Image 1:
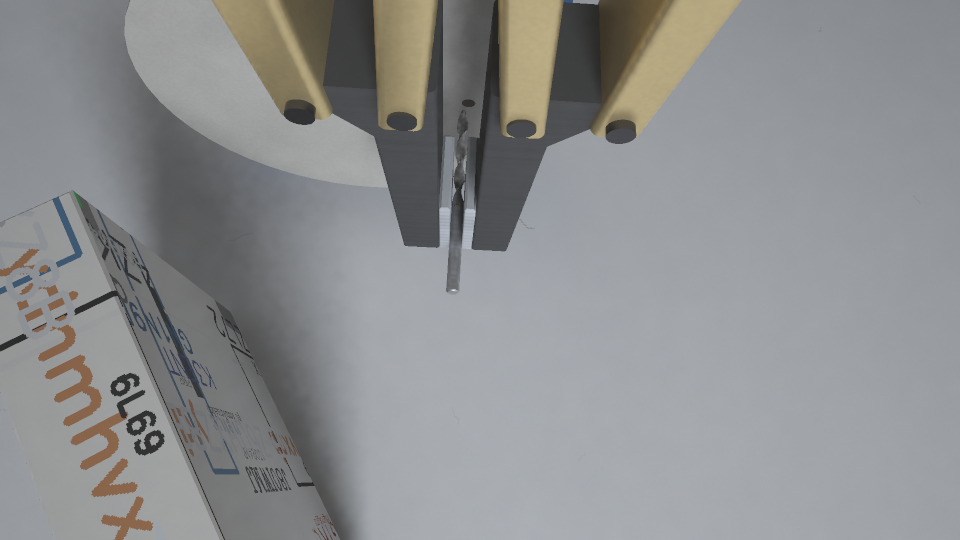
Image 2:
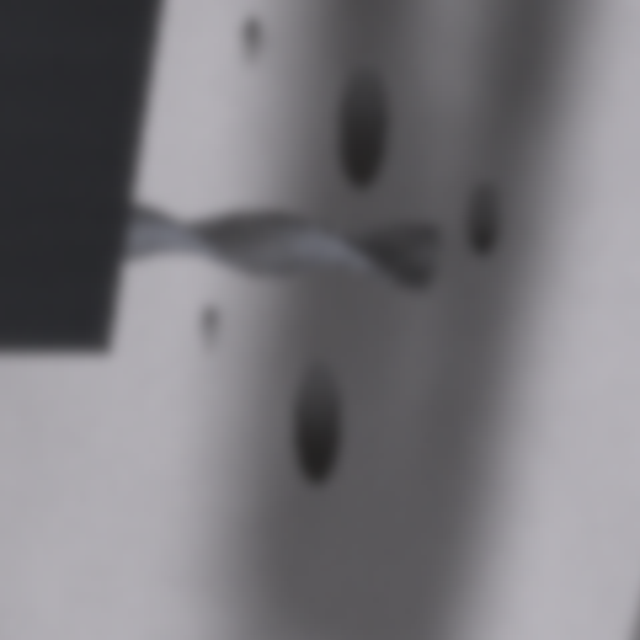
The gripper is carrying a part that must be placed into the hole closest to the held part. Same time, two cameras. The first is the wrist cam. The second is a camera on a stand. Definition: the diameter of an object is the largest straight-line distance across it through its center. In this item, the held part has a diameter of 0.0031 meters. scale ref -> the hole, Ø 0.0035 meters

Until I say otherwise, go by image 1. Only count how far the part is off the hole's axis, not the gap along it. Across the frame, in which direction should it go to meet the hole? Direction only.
right
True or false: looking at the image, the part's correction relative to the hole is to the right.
True
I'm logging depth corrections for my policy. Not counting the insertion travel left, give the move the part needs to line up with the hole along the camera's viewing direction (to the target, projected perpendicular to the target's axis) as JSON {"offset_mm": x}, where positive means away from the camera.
{"offset_mm": -2.2}
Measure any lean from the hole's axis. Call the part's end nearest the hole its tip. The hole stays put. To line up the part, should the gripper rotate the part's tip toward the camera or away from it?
Rotate the tip 3.3° toward the camera.
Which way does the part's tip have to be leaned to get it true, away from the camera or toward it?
Toward
